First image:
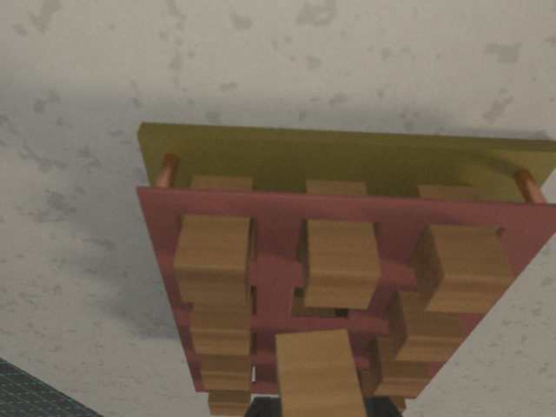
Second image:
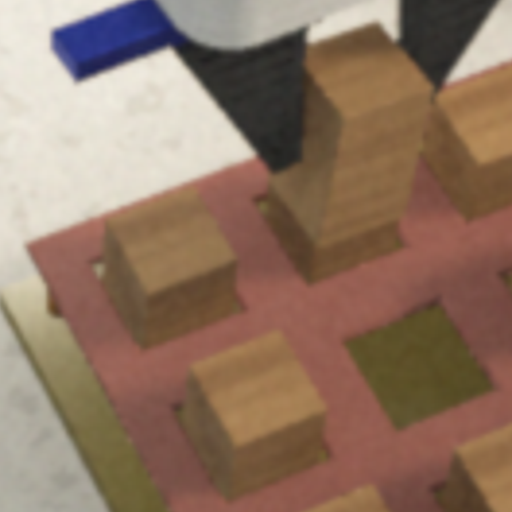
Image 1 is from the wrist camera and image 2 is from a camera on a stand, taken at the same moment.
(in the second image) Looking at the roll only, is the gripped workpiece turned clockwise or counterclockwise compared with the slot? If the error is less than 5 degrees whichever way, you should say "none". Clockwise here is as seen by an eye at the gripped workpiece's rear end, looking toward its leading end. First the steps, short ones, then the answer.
Across its leading end, its midline runs from (292, 214) to (378, 183)
Matched to the slot, that would run from (291, 212) to (379, 184)
So it's rolled about 2° counterclockwise
So: none
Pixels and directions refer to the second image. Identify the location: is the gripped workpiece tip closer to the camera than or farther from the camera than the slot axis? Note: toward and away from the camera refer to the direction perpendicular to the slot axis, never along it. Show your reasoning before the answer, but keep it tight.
The second image: leading end at (335, 198), slot at (419, 363)
The first image: leading end at (309, 348), slot at (321, 305)
Let g be the gap along the axis, d the offset away from the second image's camera, and s the offset to the right in the second image
s ≈ -21.3 mm
In the second image it looks 27.3 mm out along the axis: 0.55 g + 0.84 d + 0.03 s = 27.3
In the first image it looks 12.0 mm out along the axis: 0.87 g - 0.35 d + 0.35 s = 12.0
Solving: g = 28.3 mm, d = 14.7 mm
So: farther
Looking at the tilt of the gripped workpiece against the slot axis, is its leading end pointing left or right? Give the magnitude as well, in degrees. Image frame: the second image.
2 degrees left
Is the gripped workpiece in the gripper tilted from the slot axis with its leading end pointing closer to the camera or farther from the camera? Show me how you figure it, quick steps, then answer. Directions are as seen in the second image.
If it were straight, the gripped workpiece would be seen about 36° from end-on
It's seen about 43° from end-on
Its rear end leans 43 - 36 = 7° farther from the camera, so its leading end points closer to the camera
So: closer
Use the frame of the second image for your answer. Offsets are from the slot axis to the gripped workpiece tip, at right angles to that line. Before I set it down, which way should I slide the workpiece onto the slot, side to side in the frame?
Right
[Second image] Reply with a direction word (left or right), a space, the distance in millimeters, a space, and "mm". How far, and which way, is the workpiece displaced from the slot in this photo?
left 21.3 mm
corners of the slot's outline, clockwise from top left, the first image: (294, 288), (356, 290), (346, 320), (290, 318)
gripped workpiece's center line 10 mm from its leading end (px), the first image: (314, 383)
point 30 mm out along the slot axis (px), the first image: (326, 386)
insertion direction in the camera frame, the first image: [0.02, -0.73, 0.68]
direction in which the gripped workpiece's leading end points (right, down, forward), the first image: [-0.08, -0.68, 0.73]
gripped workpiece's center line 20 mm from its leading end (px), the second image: (349, 127)
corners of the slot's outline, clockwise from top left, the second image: (341, 339), (440, 299), (497, 387), (396, 429)
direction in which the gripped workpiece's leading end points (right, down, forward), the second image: [-0.11, 0.74, 0.67]
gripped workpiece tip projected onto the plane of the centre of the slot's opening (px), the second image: (323, 281)
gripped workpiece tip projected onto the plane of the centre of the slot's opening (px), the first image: (306, 267)
